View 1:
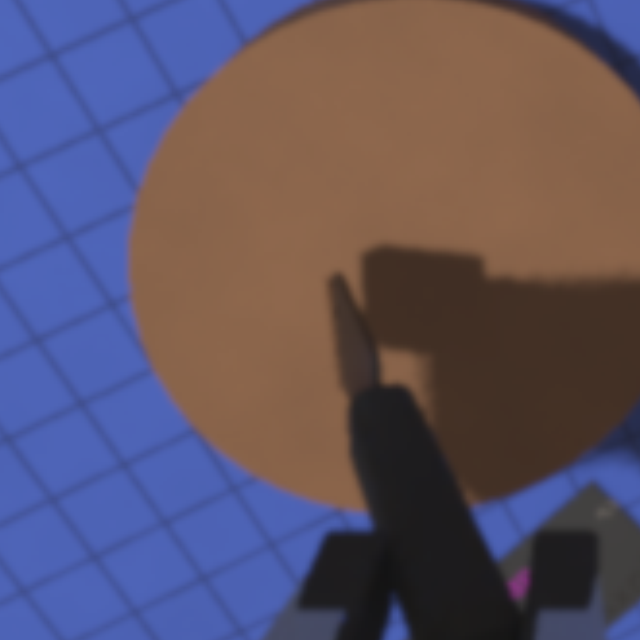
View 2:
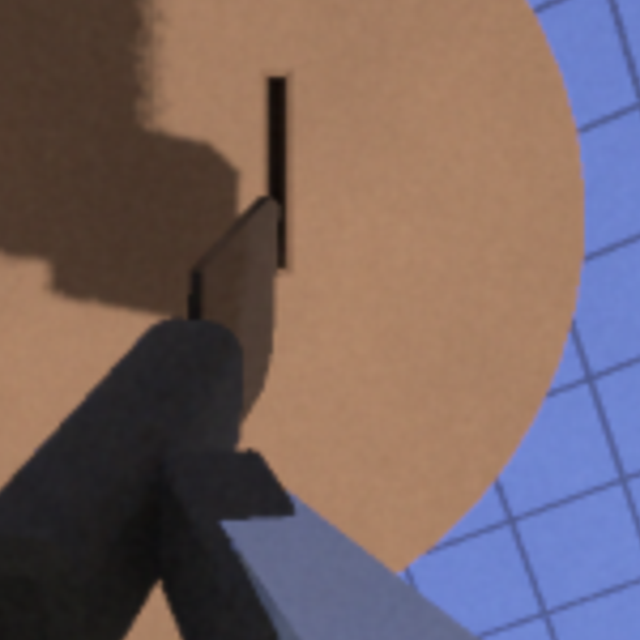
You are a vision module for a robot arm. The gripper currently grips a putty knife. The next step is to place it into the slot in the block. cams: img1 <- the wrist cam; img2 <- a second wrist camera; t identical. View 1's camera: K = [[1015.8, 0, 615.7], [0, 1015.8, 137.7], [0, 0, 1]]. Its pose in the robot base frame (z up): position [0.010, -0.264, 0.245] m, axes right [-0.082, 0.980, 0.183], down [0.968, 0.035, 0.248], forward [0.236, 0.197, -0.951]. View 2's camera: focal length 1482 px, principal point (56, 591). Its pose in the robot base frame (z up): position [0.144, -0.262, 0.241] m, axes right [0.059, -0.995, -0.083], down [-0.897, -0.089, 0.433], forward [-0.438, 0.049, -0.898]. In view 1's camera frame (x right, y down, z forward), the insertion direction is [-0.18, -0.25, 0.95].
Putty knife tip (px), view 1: (337, 315)
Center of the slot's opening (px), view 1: (342, 335)
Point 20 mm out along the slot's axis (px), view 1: (334, 378)
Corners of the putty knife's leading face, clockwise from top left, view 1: (332, 273), (335, 272), (342, 357), (338, 358)
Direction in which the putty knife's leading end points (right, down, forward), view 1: [-0.40, -0.22, 0.89]
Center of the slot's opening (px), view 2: (276, 176)
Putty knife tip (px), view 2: (273, 279)
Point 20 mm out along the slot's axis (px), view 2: (285, 205)
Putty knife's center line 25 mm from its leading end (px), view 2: (234, 332)
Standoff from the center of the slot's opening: 13.7 mm
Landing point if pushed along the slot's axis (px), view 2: (268, 254)
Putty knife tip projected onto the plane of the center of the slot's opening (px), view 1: (342, 289)
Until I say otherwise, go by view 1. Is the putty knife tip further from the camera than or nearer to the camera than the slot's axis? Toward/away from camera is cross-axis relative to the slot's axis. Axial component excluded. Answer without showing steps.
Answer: Nearer
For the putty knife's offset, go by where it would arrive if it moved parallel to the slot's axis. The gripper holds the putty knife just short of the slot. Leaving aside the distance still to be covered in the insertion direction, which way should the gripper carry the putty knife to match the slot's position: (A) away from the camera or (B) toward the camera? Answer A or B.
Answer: A
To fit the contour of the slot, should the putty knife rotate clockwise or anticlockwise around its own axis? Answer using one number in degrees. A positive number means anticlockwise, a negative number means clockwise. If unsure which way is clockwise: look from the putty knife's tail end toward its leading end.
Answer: 3
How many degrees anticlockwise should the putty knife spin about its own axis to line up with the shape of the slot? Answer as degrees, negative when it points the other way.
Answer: 3
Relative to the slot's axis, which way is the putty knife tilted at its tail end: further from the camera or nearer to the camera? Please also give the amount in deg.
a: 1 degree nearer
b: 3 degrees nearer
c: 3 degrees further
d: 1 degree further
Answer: b
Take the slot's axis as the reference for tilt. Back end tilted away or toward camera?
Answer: toward
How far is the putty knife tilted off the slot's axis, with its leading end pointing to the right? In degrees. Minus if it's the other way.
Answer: -13
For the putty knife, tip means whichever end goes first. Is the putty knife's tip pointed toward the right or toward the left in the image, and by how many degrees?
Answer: Toward the left, 13°
